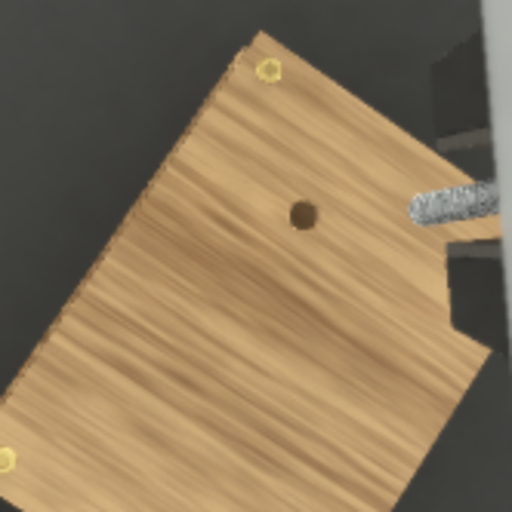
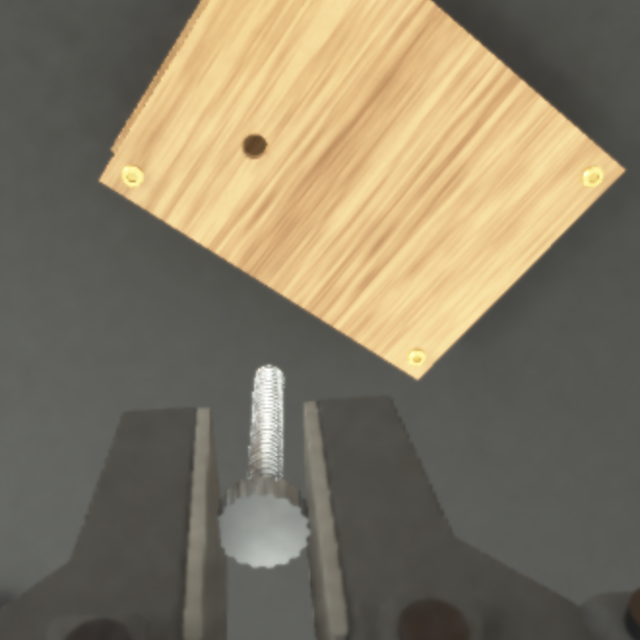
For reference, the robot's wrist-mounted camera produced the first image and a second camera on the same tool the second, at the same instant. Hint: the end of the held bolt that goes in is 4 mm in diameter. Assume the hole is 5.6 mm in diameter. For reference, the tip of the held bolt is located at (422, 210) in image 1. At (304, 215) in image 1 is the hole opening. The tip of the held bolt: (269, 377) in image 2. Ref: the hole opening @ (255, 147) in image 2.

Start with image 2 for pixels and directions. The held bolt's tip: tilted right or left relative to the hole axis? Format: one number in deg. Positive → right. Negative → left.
+3
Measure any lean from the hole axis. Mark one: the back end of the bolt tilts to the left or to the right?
left
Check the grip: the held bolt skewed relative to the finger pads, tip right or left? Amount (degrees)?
Right, 3°
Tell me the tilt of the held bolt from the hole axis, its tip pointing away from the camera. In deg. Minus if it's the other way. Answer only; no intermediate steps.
+6
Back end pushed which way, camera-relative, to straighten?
Away from the camera.
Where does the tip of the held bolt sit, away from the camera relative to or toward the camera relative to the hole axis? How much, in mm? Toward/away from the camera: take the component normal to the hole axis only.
Away, 3 mm
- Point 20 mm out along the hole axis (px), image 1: (327, 214)
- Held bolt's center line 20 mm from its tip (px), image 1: (498, 196)
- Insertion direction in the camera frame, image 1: [-0.17, 0.06, 0.98]
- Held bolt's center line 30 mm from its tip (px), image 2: (263, 517)
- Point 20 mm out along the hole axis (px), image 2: (257, 180)
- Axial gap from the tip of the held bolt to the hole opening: 85 mm
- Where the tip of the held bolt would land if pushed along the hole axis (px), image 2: (255, 161)
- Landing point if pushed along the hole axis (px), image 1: (287, 216)
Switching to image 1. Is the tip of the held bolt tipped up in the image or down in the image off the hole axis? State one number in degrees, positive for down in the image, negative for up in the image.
+3
